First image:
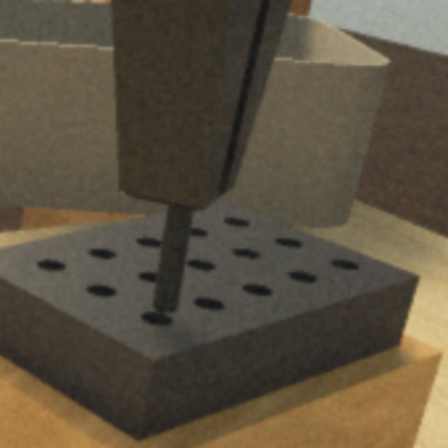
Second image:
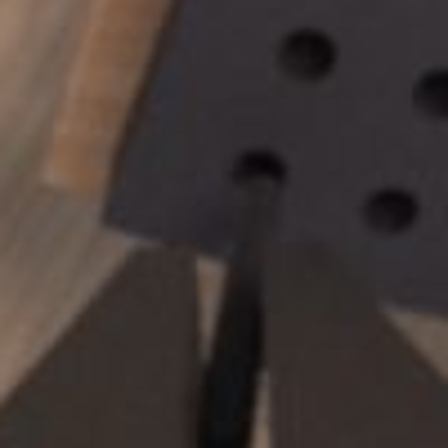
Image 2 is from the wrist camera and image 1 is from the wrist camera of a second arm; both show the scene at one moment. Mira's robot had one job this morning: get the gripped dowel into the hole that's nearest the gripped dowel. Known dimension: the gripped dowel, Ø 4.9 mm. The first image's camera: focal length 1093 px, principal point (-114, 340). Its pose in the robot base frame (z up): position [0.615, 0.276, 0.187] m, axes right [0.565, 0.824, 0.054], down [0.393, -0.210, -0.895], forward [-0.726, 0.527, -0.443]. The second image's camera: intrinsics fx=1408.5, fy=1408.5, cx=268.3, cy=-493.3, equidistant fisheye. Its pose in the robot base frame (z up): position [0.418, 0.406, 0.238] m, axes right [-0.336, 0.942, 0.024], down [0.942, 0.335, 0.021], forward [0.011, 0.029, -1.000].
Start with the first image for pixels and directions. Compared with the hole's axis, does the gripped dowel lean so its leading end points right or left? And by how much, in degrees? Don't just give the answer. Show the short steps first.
Leading end at (164, 307)
20 mm back along its center line: (179, 213)
If it were straight, that would be at (182, 210)
The difference has a component of 2.5 px left
At about 5.54 px/mm, that's 2.5 / 5.54 = 0.5 mm
Its rear end leans asin(0.5 / 20) = 1° that way, so its leading end points right
Answer: 1° right
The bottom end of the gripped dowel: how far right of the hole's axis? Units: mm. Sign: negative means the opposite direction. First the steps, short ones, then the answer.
Leading end at (164, 307), hole at (156, 318)
Gap along the axis ≈ 2.7 mm
Pushed straight in, it lands at (162, 320)
Its miss has a component of 6.1 px right
Scale that way ≈ 5.26 px/mm
Offset = 6.1 / 5.26 = 1.2 mm
Answer: +1.2
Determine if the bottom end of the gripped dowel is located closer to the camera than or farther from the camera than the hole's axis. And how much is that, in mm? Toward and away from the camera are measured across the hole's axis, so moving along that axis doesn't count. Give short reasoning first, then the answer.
The first image: leading end at (164, 307), hole at (156, 318)
The second image: leading end at (261, 195), hole at (258, 174)
Let g be the gap along the axis, d the offset away from the first image's camera, and s the offset to the right in the first image
s ≈ 1.2 mm
In the first image it looks 2.4 mm out along the axis: 0.92 g + 0.4 d = 2.4
In the second image it looks 0.2 mm across the axis (right is positive): 0.95 d + 0.3 s = 0.2
Solving: g = 2.7 mm, d = -0.2 mm
Answer: 0.2 mm closer
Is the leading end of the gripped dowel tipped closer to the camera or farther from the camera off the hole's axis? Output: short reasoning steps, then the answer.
If it were straight, the gripped dowel would be seen about 67° from end-on
It's seen about 62° from end-on
Its rear end leans 67 - 62 = 5° closer to the camera, so its leading end points farther from the camera
Answer: Farther
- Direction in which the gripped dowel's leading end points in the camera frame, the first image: [-0.01, 0.86, 0.51]
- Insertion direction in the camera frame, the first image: [-0.05, 0.90, 0.44]
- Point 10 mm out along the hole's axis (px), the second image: (259, 219)
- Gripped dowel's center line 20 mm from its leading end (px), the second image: (245, 295)
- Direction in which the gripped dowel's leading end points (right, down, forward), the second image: [0.07, -0.03, 1.00]
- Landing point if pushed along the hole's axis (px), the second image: (260, 183)
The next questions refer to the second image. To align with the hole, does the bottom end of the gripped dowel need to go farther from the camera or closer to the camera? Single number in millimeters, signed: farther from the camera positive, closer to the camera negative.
-1.1
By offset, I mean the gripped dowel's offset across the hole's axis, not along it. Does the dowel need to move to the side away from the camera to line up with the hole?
No
